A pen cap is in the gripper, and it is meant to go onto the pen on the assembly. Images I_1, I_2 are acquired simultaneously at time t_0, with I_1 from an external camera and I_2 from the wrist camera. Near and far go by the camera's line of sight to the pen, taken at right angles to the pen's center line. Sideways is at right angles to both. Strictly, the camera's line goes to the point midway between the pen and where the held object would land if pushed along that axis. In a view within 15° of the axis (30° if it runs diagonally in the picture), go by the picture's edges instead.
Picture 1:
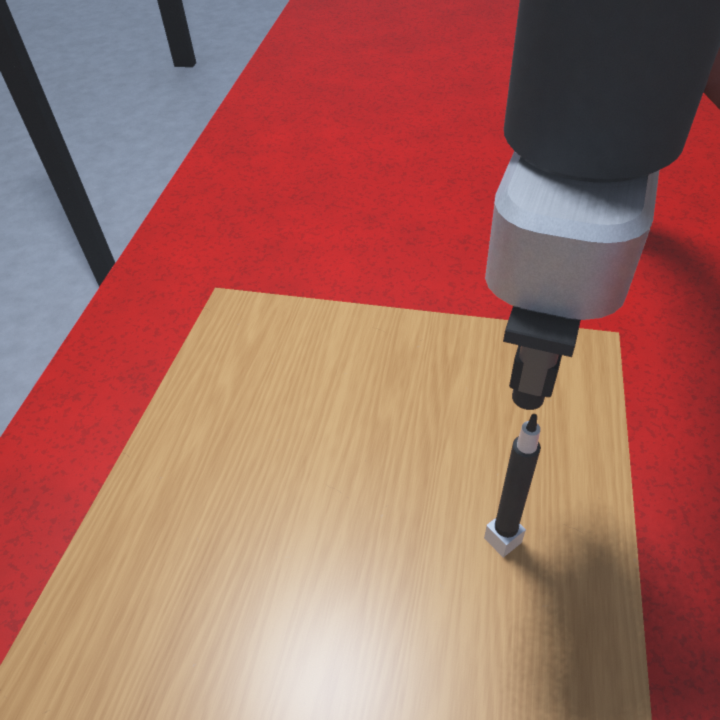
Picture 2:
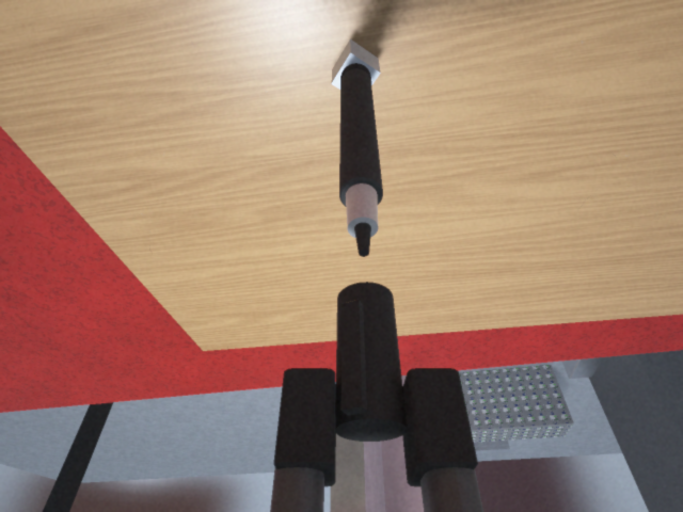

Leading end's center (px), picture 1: (527, 398)
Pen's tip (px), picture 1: (534, 415)
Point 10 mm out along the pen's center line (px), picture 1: (537, 403)
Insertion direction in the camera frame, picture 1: [0.05, 0.68, 0.73]
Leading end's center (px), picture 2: (365, 298)
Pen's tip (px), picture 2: (363, 253)
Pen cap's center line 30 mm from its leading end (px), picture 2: (370, 412)
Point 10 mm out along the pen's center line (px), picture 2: (365, 281)
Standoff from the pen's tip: 11.8 mm
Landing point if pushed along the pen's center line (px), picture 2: (363, 264)
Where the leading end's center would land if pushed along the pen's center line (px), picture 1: (524, 413)
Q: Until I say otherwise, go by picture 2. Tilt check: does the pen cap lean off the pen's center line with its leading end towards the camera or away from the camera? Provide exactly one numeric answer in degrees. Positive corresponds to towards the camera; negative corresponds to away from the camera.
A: 0
